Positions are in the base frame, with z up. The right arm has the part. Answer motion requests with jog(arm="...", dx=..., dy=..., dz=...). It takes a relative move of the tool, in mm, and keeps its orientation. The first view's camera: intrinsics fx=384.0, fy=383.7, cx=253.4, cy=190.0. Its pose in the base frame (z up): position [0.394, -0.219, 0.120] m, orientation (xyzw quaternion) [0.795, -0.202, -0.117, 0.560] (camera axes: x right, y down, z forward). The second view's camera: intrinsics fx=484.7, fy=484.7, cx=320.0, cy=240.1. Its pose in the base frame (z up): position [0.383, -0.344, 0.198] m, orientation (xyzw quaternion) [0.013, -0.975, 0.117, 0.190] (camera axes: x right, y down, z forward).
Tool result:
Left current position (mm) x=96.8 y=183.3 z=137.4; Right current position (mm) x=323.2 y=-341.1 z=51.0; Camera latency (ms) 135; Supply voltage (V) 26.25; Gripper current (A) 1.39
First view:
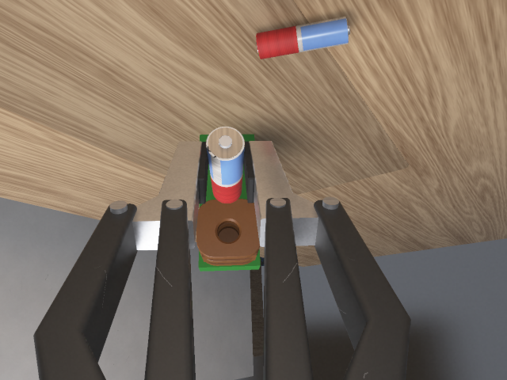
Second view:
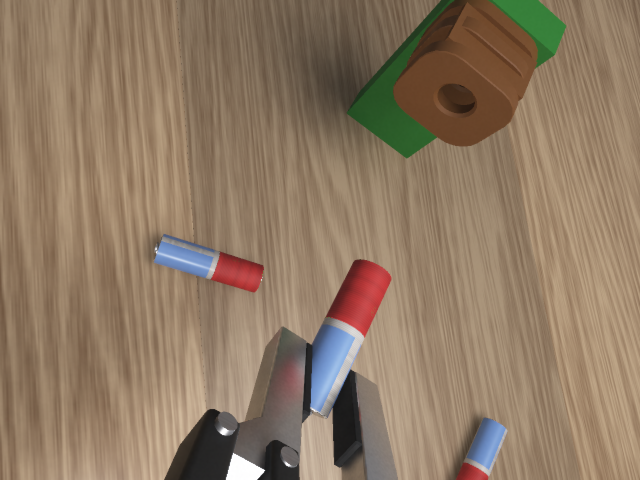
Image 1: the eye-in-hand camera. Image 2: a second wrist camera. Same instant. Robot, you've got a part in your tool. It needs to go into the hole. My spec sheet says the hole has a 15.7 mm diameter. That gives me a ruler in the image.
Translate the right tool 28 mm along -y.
jog(arm="right", dx=0.0, dy=-28.0, dz=0.0)

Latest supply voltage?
26.25 V
